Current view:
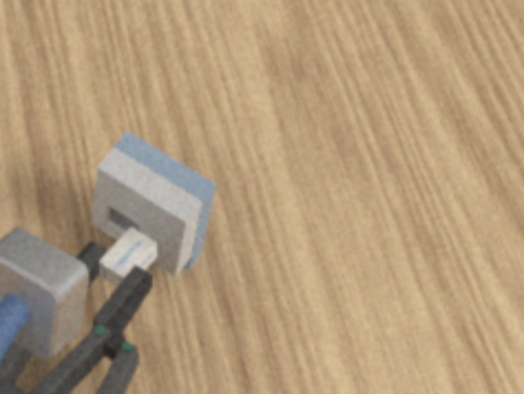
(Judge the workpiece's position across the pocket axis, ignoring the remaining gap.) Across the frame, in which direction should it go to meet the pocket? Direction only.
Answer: left
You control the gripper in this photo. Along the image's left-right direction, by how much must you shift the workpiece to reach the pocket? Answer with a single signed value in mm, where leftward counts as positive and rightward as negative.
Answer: +13.7 mm
